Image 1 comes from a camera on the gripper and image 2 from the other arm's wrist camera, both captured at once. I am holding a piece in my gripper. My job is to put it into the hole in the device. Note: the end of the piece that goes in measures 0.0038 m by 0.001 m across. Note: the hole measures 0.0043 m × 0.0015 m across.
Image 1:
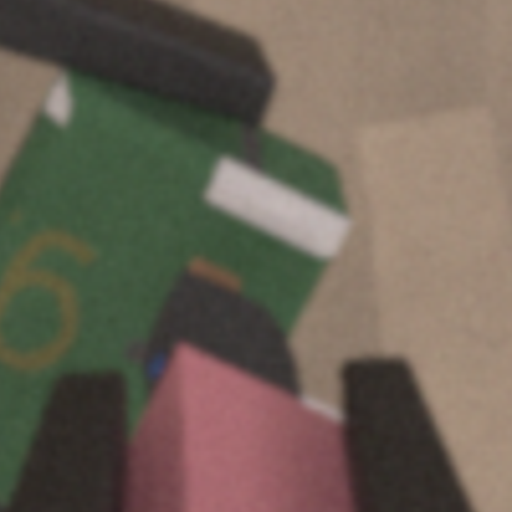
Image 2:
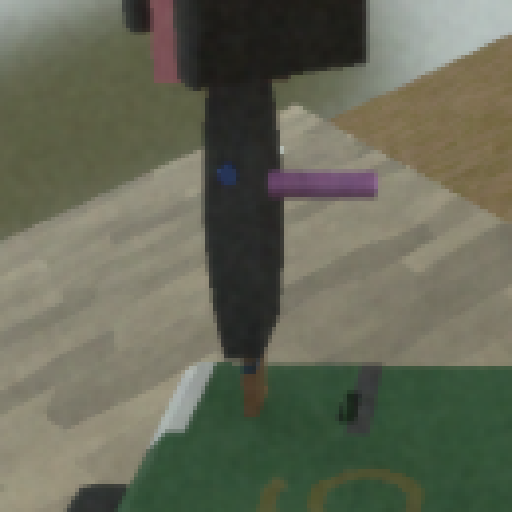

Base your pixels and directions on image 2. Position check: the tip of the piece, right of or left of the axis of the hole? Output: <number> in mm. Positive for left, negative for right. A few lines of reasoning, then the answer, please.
Leading end at (256, 405), hole at (349, 406)
Gap along the axis ≈ 0.2 mm
Pushed straight in, it lands at (256, 407)
Its miss has a component of 93.5 px left
Scale that way ≈ 12.98 px/mm
Offset = 93.5 / 12.98 = 7.2 mm
Answer: 7.2
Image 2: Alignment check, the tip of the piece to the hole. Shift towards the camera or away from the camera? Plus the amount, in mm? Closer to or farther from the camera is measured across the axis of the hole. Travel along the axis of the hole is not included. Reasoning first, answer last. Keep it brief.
Image 2: leading end at (256, 405), hole at (349, 406)
Image 1: leading end at (214, 272), hole at (175, 355)
Let g be the gap along the axis, d the offset away from image 2's camera, and s the offset to the right in image 2
s ≈ -7.2 mm
In image 2 it looks 0.6 mm out along the axis: 0.86 g + 0.51 d + 0.02 s = 0.6
In image 1 it looks 2.7 mm across the axis (right is positive): 0.97 d - 0.23 s = 2.7
Solving: g = 0.2 mm, d = 1.1 mm
Answer: towards, 1.1 mm
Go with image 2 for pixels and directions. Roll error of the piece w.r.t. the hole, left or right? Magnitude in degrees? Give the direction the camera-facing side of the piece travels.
right, 1°
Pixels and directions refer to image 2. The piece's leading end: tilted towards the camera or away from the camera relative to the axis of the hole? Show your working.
If it were straight, the piece would be seen about 60° from end-on
It's seen about 62° from end-on
Its back end leans 62 - 60 = 2° away from the camera, so its leading end points towards the camera
Answer: towards
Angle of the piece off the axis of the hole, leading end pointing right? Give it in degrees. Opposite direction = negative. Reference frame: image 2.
0
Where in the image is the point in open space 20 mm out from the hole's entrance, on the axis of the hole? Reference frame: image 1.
(167, 490)
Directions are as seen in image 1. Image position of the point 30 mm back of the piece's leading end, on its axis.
(230, 476)
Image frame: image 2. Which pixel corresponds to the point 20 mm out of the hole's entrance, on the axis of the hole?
(338, 159)
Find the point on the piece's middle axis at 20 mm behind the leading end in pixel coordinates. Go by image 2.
(242, 156)
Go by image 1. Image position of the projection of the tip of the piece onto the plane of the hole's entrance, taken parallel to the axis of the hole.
(214, 271)
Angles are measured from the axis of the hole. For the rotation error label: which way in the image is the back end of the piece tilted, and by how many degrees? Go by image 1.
Right, 2°
